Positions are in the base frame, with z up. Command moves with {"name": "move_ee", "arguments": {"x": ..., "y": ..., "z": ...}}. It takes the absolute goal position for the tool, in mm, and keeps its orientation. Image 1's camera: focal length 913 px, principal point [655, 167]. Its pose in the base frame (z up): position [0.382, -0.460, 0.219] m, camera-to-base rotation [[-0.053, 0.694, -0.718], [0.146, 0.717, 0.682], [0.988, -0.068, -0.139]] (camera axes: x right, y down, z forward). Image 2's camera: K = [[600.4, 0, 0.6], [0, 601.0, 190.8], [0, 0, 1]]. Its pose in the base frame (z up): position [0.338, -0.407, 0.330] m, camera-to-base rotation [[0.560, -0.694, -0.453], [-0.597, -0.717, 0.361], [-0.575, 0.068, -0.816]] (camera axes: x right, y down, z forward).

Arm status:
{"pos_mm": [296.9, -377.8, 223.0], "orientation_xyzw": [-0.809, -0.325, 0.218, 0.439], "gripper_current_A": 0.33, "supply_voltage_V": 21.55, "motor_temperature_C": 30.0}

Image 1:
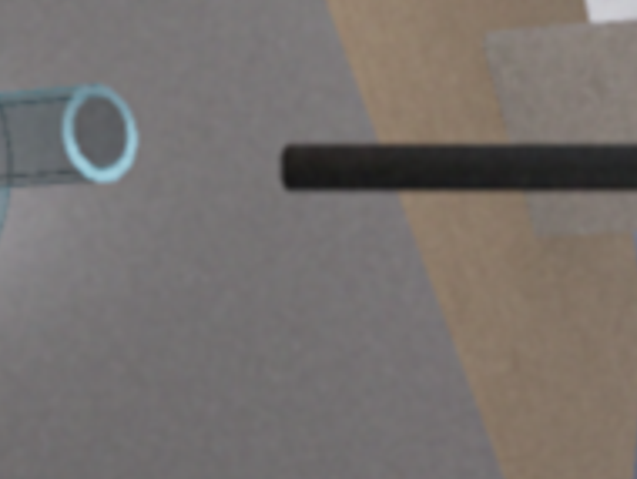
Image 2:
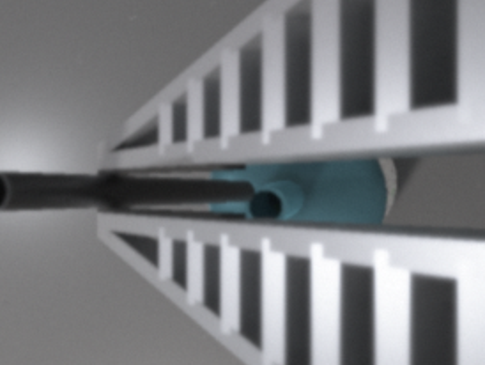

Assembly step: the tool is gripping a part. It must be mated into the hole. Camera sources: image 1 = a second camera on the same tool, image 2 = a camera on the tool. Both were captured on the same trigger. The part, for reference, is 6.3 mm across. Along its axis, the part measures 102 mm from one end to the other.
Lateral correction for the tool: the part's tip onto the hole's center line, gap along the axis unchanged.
{"name": "move_ee", "arguments": {"x": 292.7, "y": -382.6, "z": 223.0}}
